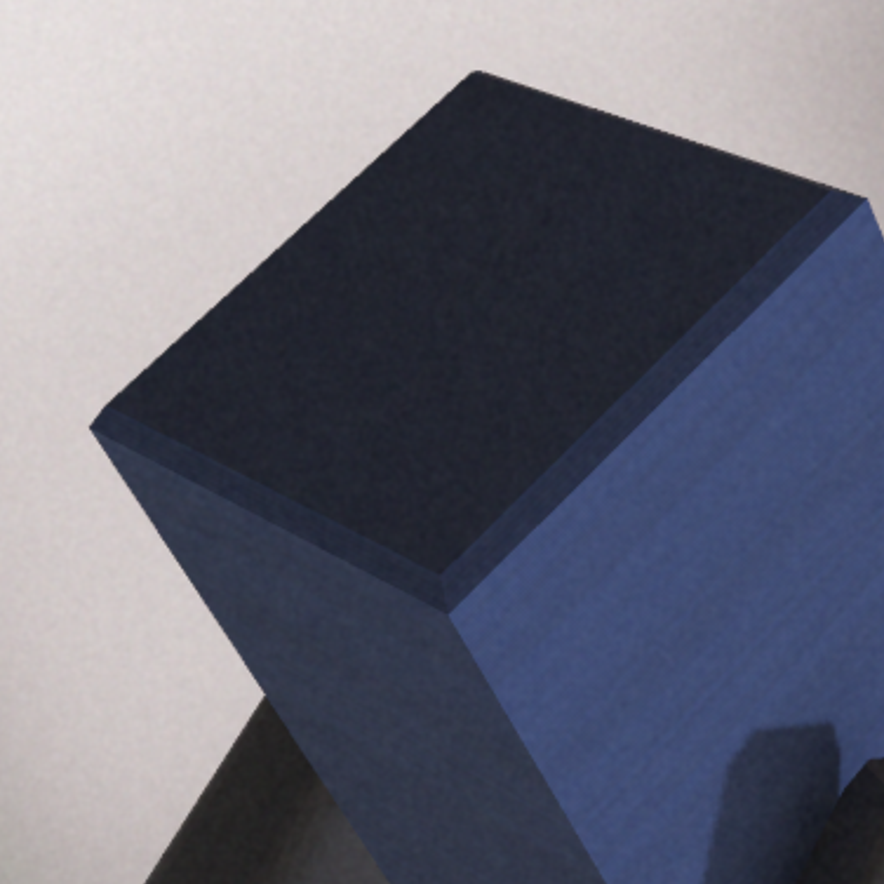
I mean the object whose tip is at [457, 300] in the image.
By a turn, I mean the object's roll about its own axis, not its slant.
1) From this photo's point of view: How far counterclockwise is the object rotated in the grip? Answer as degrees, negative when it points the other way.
13
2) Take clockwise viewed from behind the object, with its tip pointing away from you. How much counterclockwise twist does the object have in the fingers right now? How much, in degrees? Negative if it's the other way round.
-13
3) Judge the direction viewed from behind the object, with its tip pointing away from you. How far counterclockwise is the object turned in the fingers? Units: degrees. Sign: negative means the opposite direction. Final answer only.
-13
